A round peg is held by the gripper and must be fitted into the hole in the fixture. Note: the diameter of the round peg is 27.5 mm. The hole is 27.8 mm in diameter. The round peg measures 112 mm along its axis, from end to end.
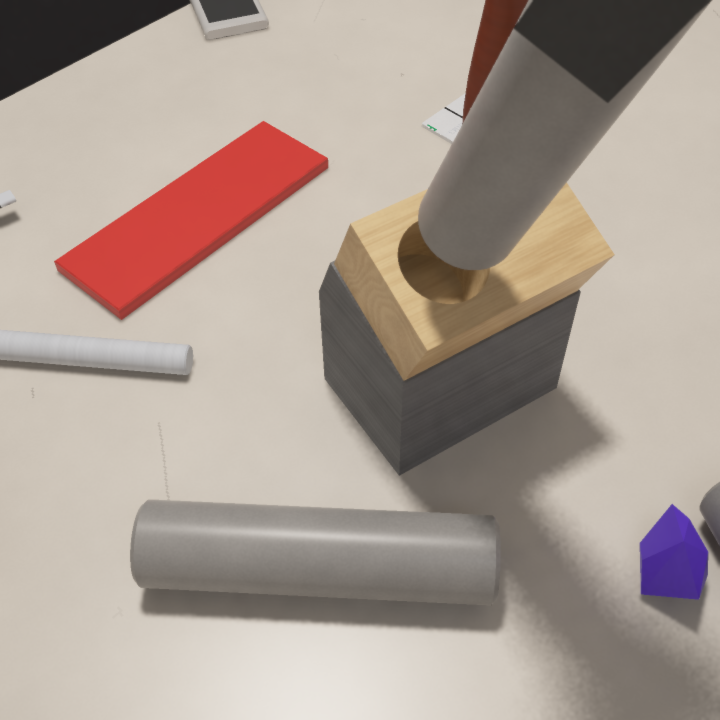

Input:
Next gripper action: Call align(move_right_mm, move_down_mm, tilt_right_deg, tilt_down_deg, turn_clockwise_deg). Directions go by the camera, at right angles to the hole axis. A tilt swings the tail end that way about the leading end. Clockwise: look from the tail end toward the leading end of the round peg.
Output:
align(0.0, 0.0, 0, 0, 0)
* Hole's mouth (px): (444, 259)
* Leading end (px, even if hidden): (466, 225)
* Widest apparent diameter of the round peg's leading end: 91 px
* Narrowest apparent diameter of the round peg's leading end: 77 px
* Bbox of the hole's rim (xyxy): [397, 216, 490, 303]
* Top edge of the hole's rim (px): (442, 216)
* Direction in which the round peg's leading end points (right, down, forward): [-0.19, 0.32, 0.93]
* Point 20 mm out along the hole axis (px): (464, 228)
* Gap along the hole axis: 21.4 mm
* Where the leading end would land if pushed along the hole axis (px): (444, 259)
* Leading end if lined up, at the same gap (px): (466, 225)
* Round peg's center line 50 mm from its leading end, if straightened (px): (534, 122)
